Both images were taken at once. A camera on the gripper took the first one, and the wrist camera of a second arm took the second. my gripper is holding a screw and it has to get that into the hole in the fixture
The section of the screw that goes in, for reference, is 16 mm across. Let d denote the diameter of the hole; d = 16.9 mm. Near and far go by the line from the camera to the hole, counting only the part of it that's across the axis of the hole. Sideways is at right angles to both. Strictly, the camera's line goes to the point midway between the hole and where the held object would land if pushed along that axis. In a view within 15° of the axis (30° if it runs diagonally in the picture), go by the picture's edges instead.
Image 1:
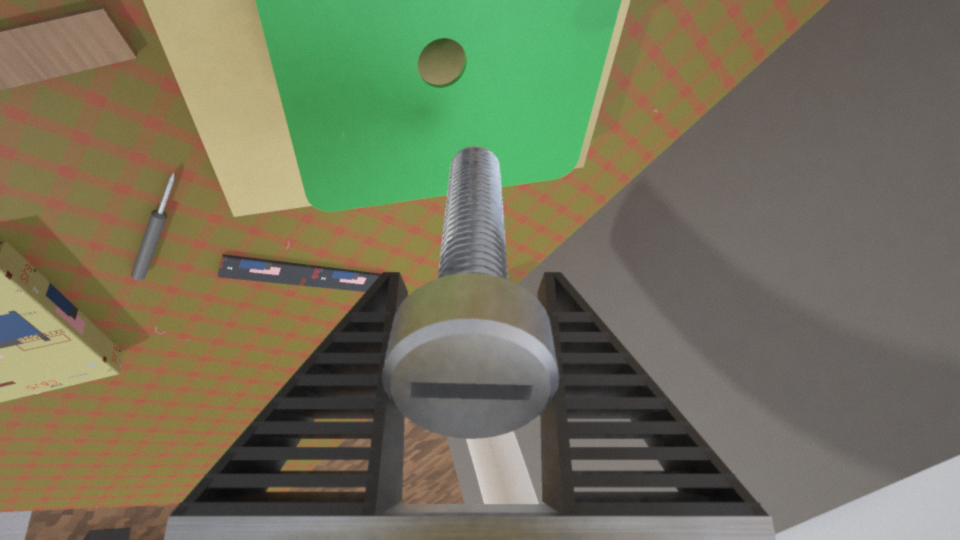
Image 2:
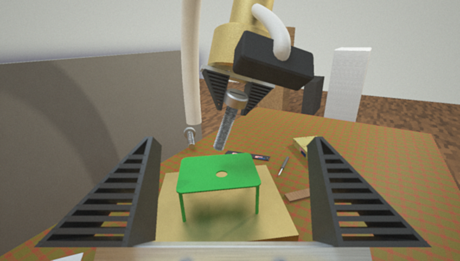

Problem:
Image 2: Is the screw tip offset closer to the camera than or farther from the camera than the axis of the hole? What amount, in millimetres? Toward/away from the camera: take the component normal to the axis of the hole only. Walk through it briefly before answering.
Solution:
Image 2: tip at [218, 147], hole at [221, 173]
Image 1: tip at [474, 168], hole at [442, 63]
Let g be the gap along the axis, d the offset away from image 2's camera, and s the offset to the right in image 2
s ≈ -2.8 mm
In image 2 it looks 37.8 mm out along the axis: 0.83 g + 0.56 d = 37.8
In image 1 it looks -6.5 mm across the axis (right is positive): -0.5 d - 0.87 s = -6.5
Solving: g = 33.5 mm, d = 17.9 mm
=> 17.9 mm farther
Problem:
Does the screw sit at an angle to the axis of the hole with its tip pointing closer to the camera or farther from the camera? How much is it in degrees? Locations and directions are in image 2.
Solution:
12 deg farther
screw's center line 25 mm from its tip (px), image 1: [474, 206]
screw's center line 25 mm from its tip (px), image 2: [223, 134]
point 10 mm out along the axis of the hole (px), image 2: [221, 167]
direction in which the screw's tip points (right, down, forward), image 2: [-0.32, 0.78, 0.54]
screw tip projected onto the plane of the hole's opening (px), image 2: [219, 167]
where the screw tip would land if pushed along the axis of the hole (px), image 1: [447, 112]
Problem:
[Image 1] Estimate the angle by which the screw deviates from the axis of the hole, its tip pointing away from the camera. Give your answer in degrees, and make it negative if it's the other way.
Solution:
19
